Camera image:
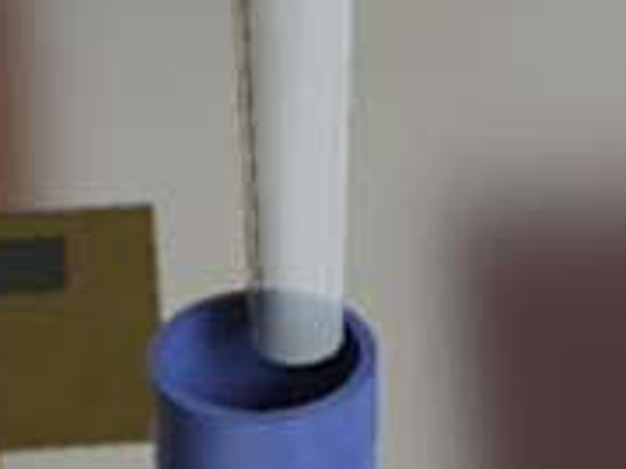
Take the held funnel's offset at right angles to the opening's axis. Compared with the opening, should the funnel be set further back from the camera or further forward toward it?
Further forward
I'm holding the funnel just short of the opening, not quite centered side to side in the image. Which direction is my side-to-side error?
Rightward.
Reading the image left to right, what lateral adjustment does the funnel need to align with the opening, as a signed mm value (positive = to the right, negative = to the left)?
-2.6 mm
